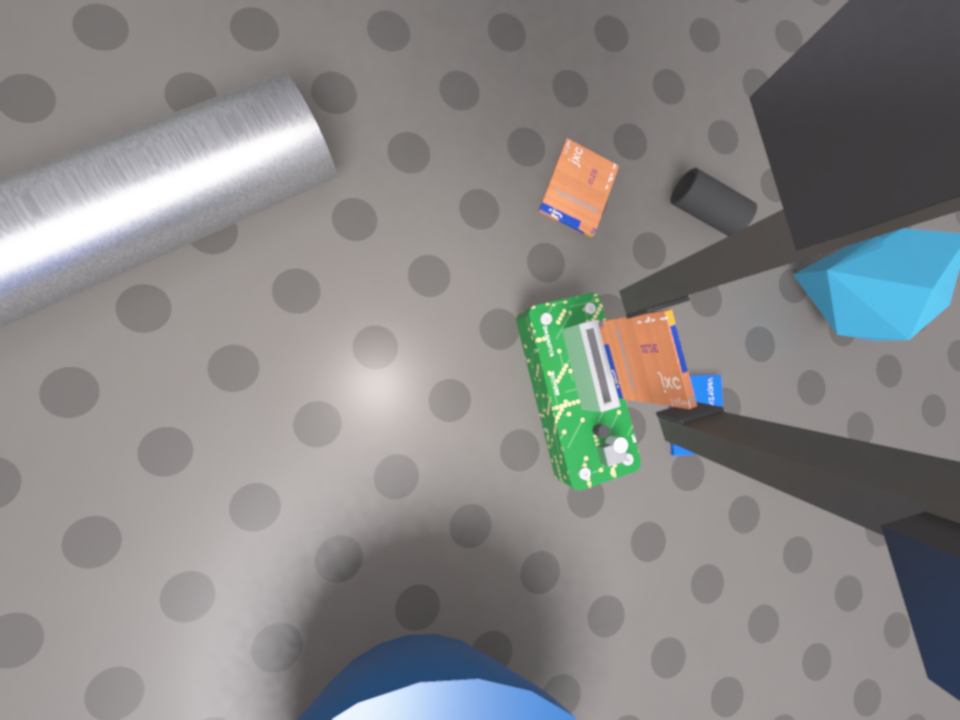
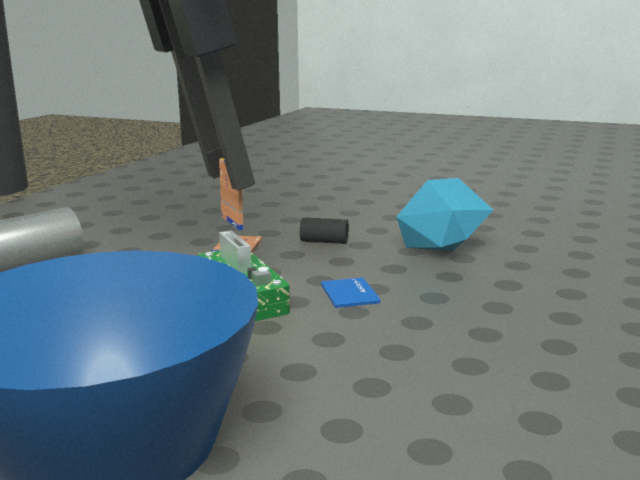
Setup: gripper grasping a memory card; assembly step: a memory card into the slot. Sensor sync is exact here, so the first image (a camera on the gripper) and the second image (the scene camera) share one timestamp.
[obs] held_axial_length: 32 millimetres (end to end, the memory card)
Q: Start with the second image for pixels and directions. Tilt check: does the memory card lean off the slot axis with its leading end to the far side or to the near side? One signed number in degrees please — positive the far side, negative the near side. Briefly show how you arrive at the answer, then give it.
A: If it were straight, the memory card would be seen about 73° from end-on
It's seen about 70° from end-on
Its tail end leans 73 - 70 = 3° to the near side, so its leading end points to the far side
=> 3
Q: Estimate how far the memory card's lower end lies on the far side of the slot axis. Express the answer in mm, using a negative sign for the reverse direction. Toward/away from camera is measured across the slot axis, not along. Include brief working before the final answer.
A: The second image: leading end at [232, 223], slot at [234, 238]
The first image: leading end at [610, 359], slot at [599, 365]
Let g be the gap along the axis, d the offset away from the second image's camera, and s the offset to the right in the second image
s ≈ -0.8 mm
In the second image it looks 8.1 mm out along the axis: 0.95 g + 0.31 d = 8.1
In the first image it looks -1.5 mm across the axis (down is positive): -0.99 d + 0.17 s = -1.5
Solving: g = 8.1 mm, d = 1.4 mm
=> 1.4
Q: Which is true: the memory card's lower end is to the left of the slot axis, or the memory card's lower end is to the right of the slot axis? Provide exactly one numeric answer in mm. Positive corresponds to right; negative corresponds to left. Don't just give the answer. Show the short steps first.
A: Leading end at [232, 223], slot at [234, 238]
Gap along the axis ≈ 8.1 mm
Pushed straight in, it lands at [232, 238]
Its miss has a component of 1.5 px left
Scale that way ≈ 1.92 px/mm
Offset = 1.5 / 1.92 = 0.8 mm
=> -0.8
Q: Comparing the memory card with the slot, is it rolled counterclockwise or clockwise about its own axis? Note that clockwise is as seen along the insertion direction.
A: counterclockwise
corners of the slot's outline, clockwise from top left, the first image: [586, 329], [594, 327], [612, 401], [605, 404]
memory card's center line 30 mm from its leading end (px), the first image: [675, 359]
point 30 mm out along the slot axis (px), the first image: [656, 360]
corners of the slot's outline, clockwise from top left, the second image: [224, 232], [229, 232], [245, 245], [239, 246]
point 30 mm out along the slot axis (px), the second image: [231, 183]
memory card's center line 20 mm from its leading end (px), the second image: [230, 186]
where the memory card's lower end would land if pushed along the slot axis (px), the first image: [597, 360]
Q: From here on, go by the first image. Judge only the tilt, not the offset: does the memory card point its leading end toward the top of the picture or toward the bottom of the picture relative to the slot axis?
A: up
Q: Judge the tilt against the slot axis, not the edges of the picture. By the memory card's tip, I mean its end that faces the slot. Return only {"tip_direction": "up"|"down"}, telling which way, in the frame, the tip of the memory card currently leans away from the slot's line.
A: {"tip_direction": "up"}
